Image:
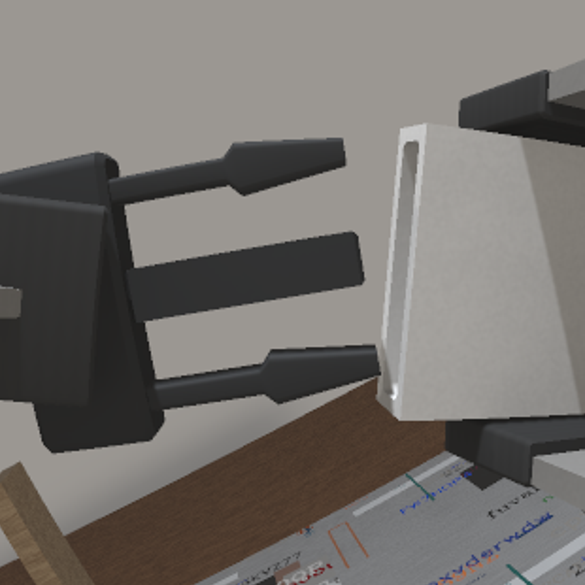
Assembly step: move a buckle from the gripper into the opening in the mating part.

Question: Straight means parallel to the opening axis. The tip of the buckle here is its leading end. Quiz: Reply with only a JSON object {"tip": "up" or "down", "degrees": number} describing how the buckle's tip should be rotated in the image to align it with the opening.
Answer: {"tip": "down", "degrees": 13}

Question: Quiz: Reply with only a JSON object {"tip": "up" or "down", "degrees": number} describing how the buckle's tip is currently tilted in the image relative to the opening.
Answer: {"tip": "up", "degrees": 13}

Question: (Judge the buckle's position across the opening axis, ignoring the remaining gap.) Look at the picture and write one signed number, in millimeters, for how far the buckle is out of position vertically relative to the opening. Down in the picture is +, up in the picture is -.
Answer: -1 mm

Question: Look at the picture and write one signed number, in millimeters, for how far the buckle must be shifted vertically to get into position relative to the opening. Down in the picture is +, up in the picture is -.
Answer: +1 mm

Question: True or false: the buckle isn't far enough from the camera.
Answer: True

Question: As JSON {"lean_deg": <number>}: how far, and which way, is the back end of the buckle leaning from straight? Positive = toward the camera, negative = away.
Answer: {"lean_deg": -16}
